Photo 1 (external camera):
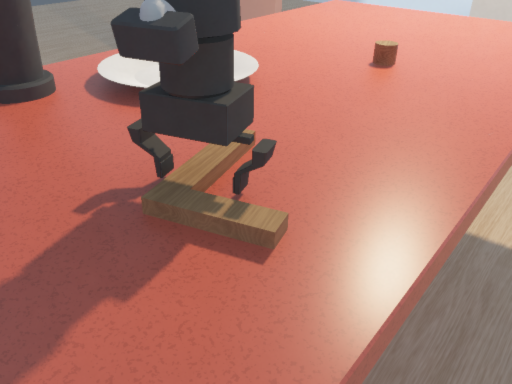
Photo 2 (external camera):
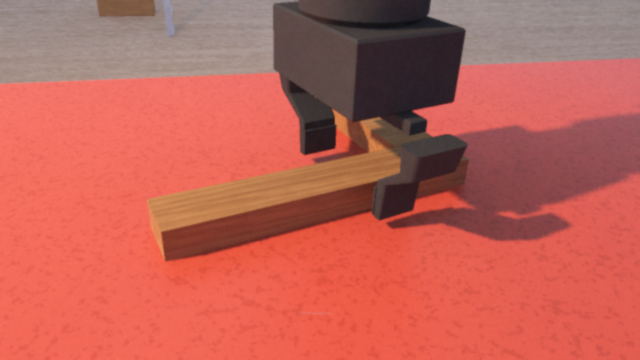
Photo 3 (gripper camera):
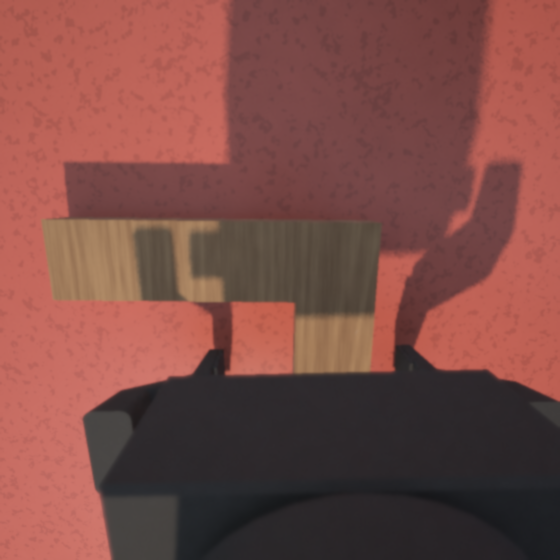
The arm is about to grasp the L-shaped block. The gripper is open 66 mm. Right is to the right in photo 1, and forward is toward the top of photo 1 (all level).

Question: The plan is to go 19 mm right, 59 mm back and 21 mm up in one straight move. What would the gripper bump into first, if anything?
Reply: The L-shaped block
